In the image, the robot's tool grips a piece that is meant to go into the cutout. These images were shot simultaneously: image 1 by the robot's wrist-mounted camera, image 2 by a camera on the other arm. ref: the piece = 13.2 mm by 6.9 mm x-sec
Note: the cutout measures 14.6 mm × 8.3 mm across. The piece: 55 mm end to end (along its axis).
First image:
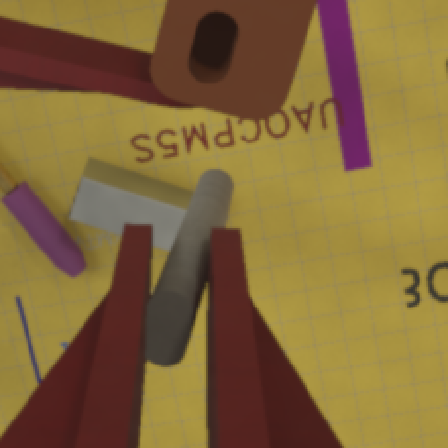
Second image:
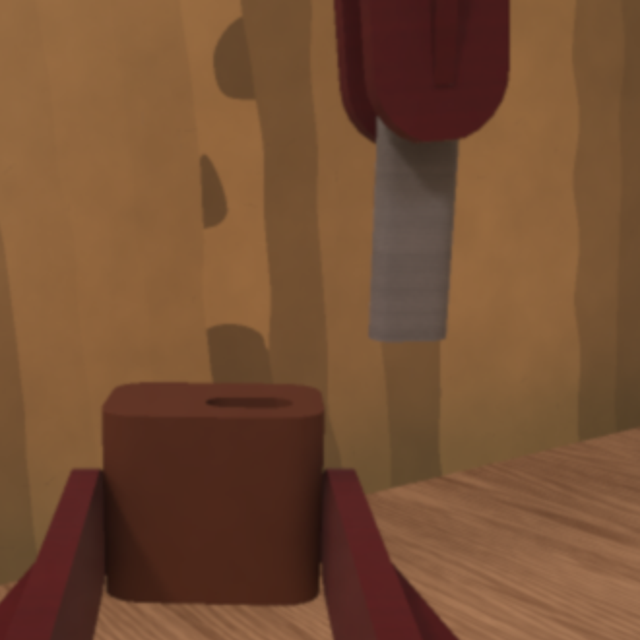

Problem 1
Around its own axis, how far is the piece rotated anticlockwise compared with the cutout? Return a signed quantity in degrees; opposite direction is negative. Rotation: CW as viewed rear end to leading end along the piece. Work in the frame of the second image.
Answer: 6
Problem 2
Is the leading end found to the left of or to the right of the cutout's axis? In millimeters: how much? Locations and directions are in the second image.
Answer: right, 26.1 mm
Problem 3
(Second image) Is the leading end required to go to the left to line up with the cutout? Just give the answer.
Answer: yes
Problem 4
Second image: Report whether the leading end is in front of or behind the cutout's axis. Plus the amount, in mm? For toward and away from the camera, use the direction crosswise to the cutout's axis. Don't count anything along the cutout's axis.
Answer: behind, 9.1 mm
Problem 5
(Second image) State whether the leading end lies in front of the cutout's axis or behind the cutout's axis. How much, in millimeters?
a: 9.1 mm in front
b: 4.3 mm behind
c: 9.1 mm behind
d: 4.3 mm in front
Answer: c
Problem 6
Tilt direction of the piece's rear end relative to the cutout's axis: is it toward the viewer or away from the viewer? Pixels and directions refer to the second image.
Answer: toward
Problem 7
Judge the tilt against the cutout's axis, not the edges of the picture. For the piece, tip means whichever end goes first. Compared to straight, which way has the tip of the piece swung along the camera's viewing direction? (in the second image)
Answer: Away from the camera
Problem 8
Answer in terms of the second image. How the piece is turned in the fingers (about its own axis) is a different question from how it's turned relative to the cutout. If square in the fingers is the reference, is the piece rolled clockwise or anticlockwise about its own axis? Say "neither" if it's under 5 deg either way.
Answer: clockwise
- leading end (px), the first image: [213, 200]
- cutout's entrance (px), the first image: [213, 47]
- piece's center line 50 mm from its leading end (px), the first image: [172, 313]
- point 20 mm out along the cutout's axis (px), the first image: [208, 77]
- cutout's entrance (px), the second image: [249, 402]
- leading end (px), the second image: [407, 336]
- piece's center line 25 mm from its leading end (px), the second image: [415, 186]
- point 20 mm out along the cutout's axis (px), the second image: [250, 281]
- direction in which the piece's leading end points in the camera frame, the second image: [0.01, 0.94, 0.35]
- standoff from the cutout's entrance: 10.2 mm
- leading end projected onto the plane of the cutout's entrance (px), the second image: [404, 395]
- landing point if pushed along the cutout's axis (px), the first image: [215, 180]
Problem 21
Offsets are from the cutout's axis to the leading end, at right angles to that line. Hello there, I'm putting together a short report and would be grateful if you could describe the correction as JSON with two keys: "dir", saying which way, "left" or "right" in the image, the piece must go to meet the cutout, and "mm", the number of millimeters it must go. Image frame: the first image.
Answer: {"dir": "left", "mm": 3.6}
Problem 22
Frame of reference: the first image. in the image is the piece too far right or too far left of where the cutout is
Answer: too far right
